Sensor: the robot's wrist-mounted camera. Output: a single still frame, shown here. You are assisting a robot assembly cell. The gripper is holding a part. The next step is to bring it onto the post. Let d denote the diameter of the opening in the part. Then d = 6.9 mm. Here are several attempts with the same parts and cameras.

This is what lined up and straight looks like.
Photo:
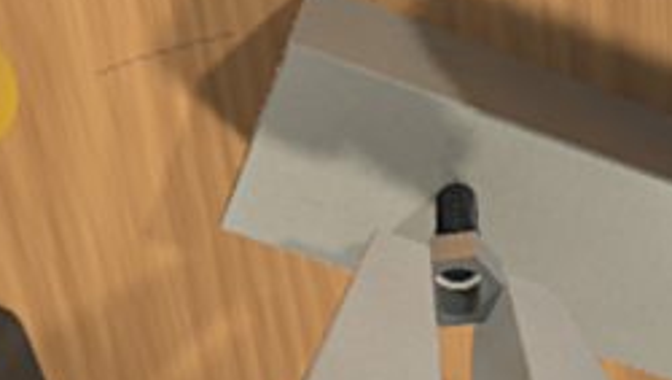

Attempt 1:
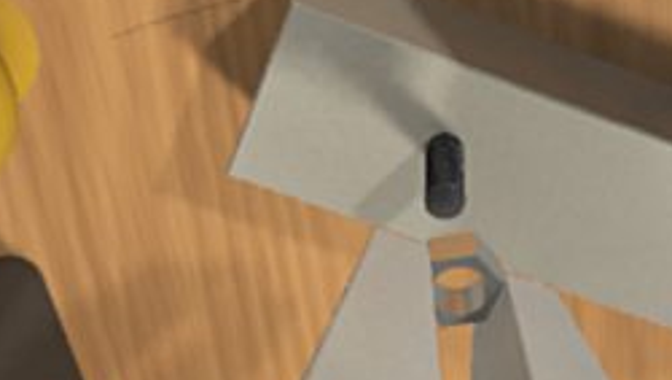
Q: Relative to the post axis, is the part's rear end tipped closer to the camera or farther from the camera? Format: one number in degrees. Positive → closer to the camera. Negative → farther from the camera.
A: 0.2
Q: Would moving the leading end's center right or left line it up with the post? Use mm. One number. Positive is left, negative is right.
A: 1.5
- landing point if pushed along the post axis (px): (455, 205)

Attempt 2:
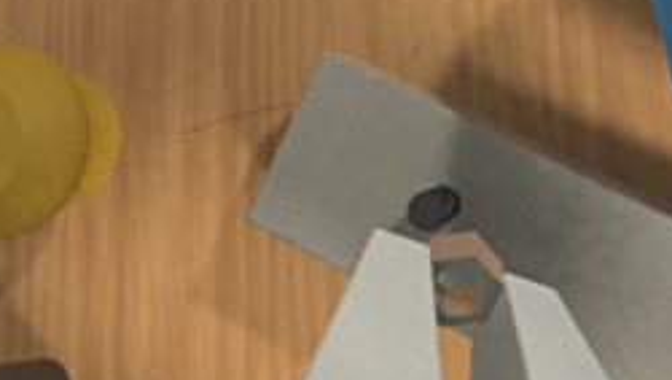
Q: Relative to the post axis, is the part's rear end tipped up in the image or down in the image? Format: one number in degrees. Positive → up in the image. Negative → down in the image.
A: -28.5
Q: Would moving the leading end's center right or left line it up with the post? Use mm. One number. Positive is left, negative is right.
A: 8.3
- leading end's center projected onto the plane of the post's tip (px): (481, 244)

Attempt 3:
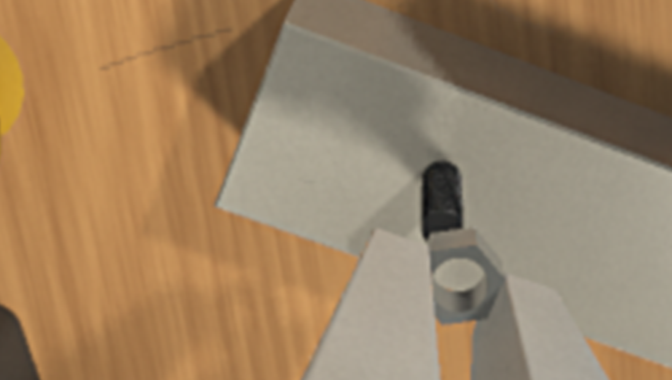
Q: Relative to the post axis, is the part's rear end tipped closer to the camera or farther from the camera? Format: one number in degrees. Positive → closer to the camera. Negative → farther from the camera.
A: 5.8
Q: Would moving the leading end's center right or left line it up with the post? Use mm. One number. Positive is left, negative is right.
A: 1.9
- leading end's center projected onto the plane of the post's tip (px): (456, 235)
